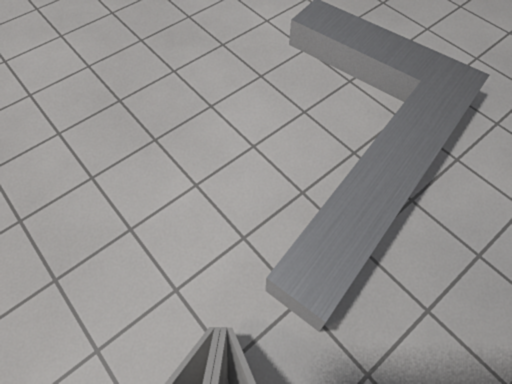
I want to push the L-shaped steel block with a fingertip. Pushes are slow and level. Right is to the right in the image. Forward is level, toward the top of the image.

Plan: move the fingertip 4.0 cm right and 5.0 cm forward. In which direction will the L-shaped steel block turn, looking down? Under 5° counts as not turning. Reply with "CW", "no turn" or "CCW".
no turn
